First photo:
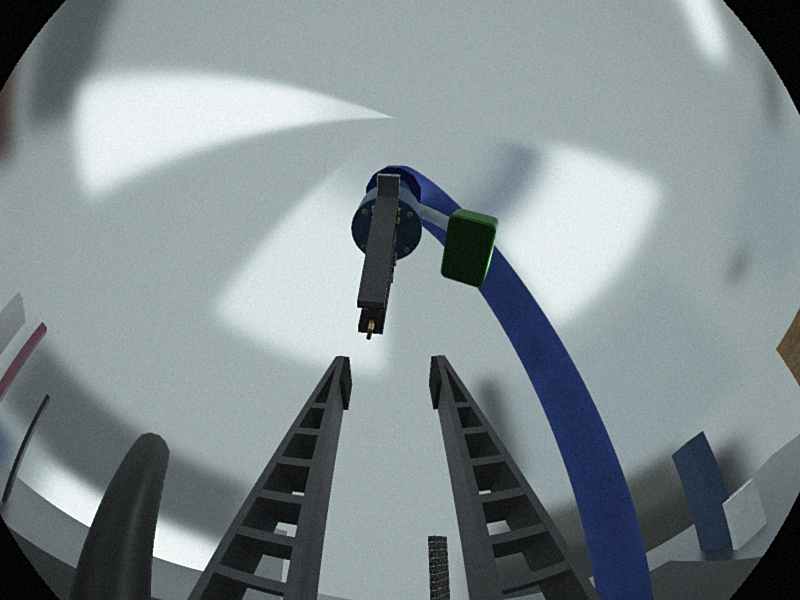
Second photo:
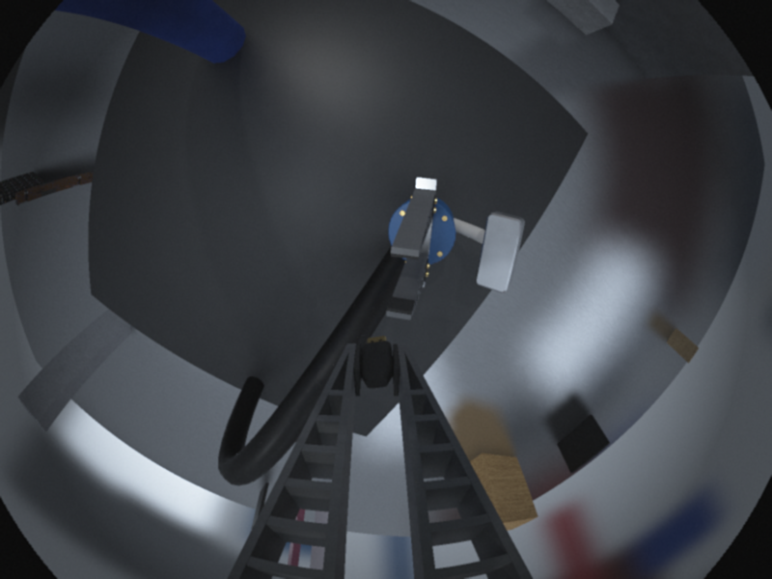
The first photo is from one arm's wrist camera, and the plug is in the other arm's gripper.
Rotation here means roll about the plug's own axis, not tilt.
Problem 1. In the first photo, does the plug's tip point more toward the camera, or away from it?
Toward

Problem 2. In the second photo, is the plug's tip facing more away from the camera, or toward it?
Away

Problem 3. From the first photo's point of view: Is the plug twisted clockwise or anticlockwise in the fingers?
Clockwise
